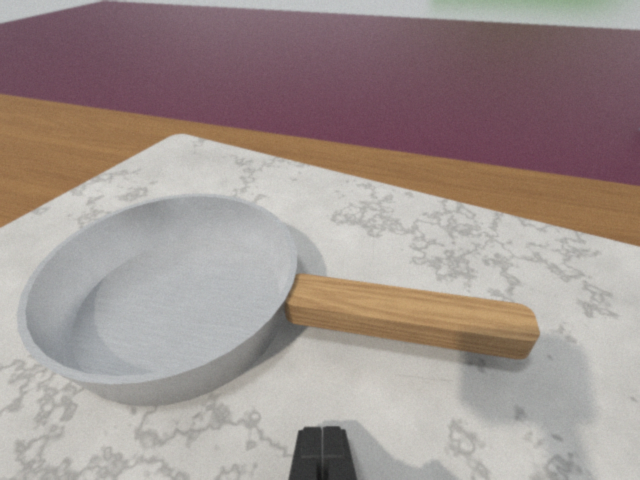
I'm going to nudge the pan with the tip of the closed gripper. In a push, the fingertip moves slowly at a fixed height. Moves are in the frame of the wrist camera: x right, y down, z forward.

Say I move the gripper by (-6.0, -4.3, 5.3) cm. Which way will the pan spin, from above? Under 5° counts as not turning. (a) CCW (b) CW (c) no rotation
c

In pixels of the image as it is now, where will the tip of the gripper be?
(209, 316)
